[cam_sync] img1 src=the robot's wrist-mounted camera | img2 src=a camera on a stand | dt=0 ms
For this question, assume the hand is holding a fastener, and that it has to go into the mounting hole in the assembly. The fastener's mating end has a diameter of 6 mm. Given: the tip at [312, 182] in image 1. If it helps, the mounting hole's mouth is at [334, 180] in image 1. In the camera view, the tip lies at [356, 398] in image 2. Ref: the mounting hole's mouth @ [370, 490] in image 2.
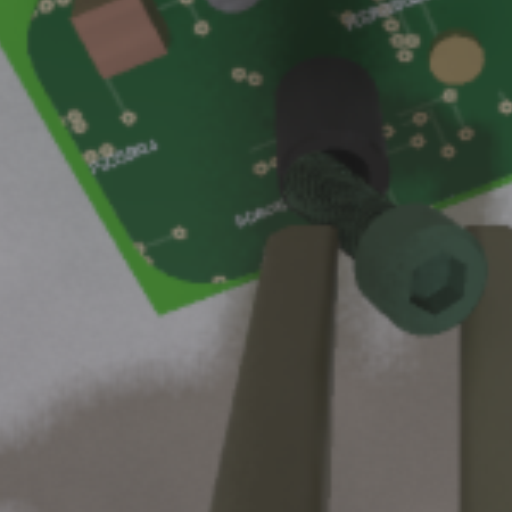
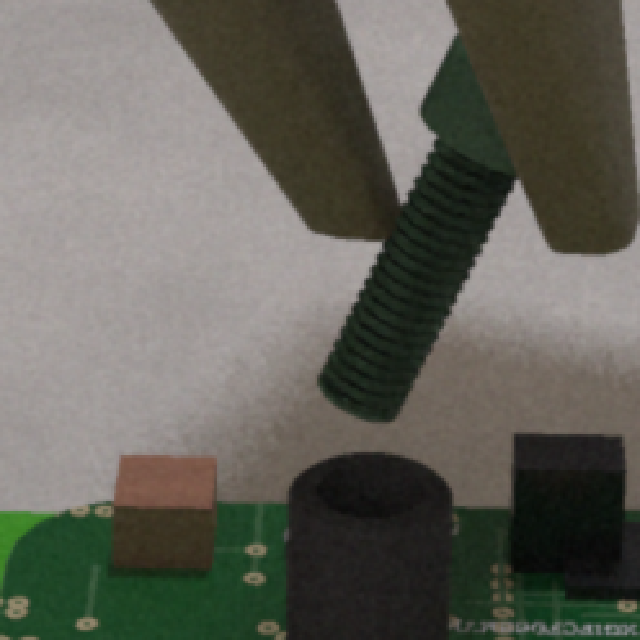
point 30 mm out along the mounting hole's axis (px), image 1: [355, 380]
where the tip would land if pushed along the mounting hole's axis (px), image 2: [355, 462]
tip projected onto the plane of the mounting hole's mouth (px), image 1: [309, 154]
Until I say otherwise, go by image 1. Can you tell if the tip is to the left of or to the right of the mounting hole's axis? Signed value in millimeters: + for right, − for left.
-2.1
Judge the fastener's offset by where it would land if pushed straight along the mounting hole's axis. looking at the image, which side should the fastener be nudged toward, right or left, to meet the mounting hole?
right
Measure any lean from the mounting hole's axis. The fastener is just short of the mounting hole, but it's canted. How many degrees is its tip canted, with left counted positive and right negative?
+21°
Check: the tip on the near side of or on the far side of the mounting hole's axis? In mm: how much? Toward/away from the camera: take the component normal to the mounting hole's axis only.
near side, 3.0 mm
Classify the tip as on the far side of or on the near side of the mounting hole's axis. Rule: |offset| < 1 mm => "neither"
near side
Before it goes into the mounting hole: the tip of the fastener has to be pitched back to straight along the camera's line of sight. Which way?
Toward the lens
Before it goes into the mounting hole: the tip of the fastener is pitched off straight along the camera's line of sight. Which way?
Away from the lens
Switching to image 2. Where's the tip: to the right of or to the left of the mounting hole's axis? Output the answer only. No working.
left
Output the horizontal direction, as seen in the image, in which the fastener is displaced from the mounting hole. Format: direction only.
left
